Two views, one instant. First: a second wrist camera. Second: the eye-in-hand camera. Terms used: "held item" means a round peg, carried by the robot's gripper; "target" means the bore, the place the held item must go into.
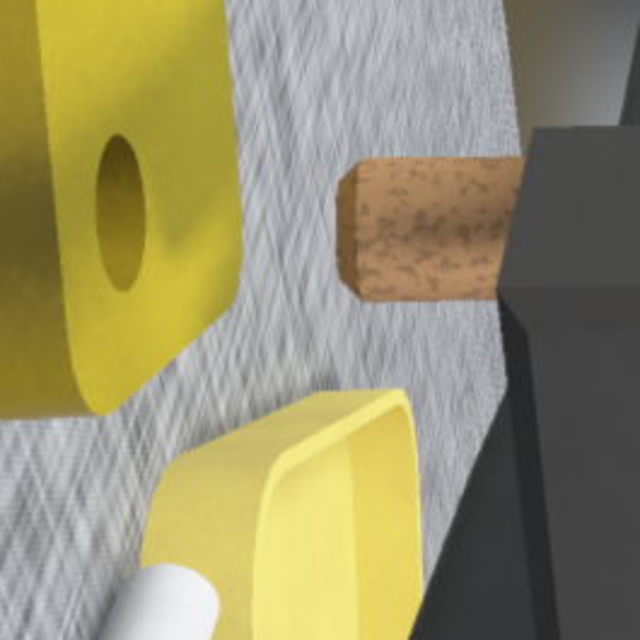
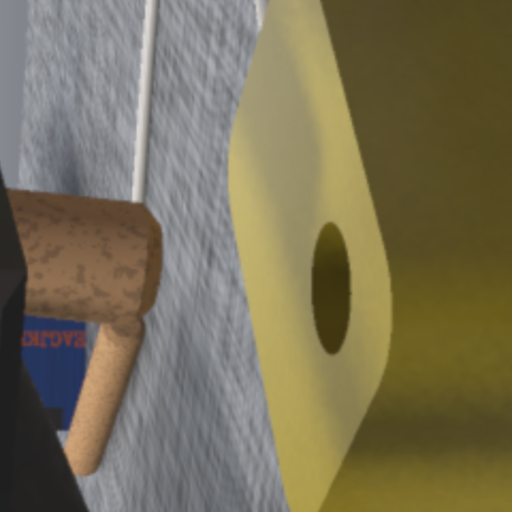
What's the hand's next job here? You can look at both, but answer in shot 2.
Swing the round peg's tail end 6° toward the bottom of the picture, pivoting on its tip. Shift the round peg 2 mm toward the bottom of the picture and 1 mm further from the camera. Then push it straight in.
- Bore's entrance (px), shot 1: (121,213)
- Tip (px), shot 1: (340,230)
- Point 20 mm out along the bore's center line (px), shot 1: (438,201)
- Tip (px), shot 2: (154,266)
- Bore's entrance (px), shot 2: (330,288)
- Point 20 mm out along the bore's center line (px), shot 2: (66,287)
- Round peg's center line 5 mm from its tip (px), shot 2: (88,259)
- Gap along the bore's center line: 14 mm
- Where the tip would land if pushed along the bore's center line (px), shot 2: (334,267)
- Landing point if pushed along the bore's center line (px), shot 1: (127,238)
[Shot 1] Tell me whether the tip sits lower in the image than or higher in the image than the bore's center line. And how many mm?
2 mm lower
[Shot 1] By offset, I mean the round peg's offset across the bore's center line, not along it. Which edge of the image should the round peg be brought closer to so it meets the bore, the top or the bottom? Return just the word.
top
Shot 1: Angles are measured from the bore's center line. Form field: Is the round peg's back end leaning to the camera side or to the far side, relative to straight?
The back end leans 6° to the far side.
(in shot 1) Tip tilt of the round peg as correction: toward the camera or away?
As correction, the tip should be tilted 6° away from the camera.
